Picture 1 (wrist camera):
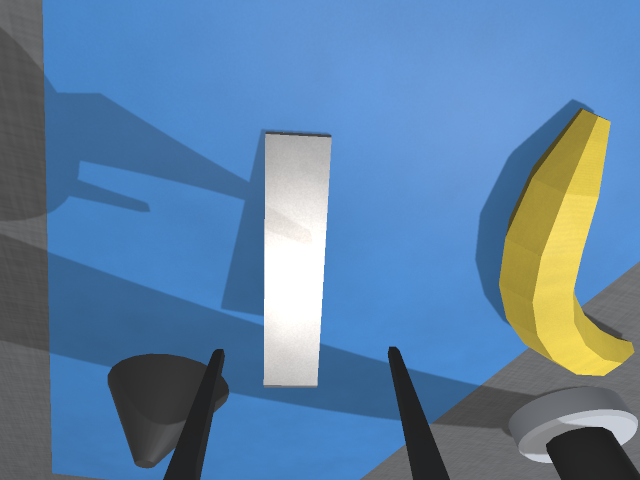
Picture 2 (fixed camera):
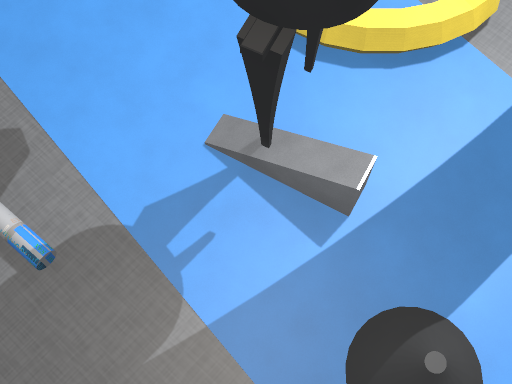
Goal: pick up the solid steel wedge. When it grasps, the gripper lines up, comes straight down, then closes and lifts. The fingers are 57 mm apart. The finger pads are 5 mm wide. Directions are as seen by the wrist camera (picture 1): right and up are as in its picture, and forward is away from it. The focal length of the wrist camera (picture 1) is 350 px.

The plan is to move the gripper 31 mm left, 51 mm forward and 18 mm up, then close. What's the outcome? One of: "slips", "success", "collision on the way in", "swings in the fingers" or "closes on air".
collision on the way in
